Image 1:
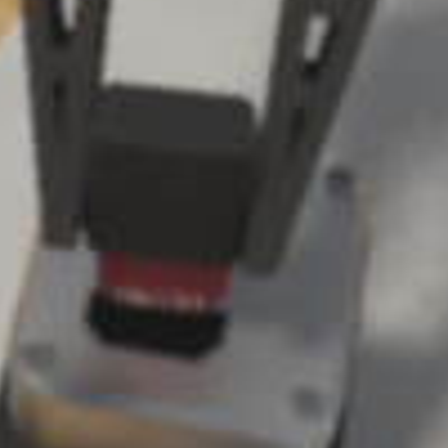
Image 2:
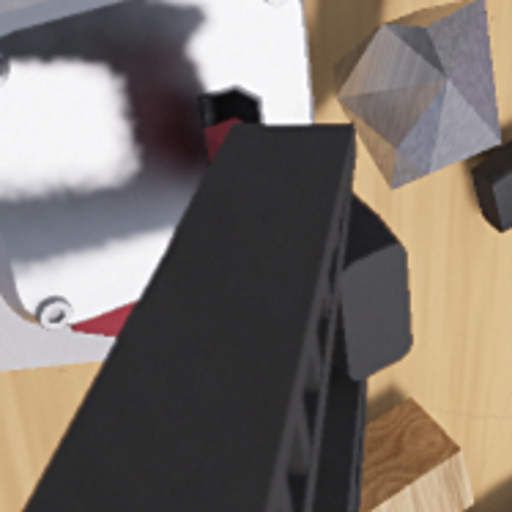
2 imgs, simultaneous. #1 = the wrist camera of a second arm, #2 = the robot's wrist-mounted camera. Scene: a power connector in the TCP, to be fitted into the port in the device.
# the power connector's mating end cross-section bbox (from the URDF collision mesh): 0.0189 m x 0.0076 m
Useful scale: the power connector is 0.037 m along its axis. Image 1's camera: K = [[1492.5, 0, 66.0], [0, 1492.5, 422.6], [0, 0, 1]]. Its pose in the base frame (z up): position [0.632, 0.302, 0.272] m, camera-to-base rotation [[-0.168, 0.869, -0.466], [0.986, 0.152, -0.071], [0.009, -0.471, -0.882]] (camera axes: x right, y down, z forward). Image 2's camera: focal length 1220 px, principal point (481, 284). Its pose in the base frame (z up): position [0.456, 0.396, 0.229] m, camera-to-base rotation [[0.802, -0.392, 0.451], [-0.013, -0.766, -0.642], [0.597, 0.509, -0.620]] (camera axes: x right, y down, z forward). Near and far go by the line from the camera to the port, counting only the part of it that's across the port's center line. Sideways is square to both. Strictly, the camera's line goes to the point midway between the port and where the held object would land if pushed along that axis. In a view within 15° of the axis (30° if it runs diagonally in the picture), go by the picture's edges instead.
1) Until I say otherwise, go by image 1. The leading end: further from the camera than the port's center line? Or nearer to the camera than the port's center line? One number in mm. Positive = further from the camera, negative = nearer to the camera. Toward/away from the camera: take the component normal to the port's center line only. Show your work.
Image 1: leading end at (161, 285), port at (154, 326)
Image 2: leading end at (237, 174), port at (237, 149)
Let g be the gap along the axis, d the offset away from image 1's camera, and s the offset to the right in image 1
s ≈ 0.4 mm
In image 1 it looks 6.0 mm out along the axis: 0.53 g + 0.85 d = 6.0
In image 2 it looks 2.5 mm out along the axis: 0.63 g - 0.37 d - 0.68 s = 2.5
Solving: g = 6.3 mm, d = 3.2 mm
So: 3.2
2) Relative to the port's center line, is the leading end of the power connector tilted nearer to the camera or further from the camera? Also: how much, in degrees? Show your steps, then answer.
Leading end at (161, 285)
30 mm back along its center line: (171, 152)
If it were straight, that would be at (177, 153)
The difference has a component of 0.2 px further from the camera
At about 6.33 px/mm, that's 0.2 / 6.33 = 0.0 mm
Its back end leans asin(0.0 / 30) = 0° that way
So: 0°
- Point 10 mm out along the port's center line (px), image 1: (158, 289)
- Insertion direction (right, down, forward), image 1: [-0.01, 0.47, 0.88]
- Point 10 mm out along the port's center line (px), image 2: (270, 180)
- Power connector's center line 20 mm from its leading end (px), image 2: (309, 246)
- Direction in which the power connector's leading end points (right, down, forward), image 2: [-0.60, -0.53, 0.60]
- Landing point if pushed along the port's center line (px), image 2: (217, 155)
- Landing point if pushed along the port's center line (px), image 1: (158, 308)
